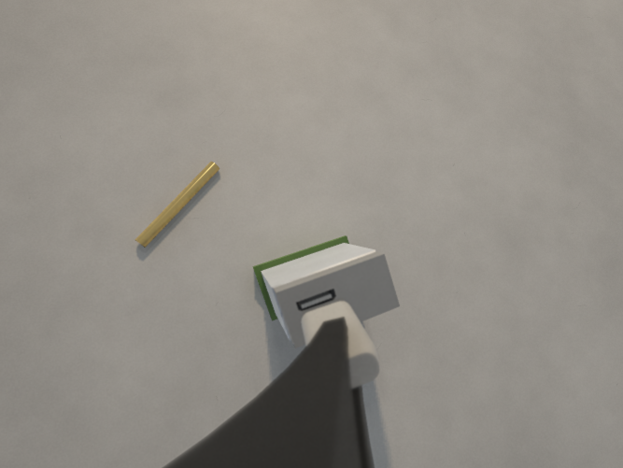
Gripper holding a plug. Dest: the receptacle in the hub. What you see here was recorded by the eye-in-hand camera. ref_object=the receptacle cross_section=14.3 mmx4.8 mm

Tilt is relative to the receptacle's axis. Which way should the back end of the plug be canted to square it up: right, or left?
It should be canted right.
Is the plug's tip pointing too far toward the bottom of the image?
No
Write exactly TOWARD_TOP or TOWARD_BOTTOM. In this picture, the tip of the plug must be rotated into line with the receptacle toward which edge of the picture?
TOWARD_BOTTOM
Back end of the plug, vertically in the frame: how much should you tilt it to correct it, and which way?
5°, up
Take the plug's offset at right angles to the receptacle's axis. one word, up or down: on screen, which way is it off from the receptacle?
down
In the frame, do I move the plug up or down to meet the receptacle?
up
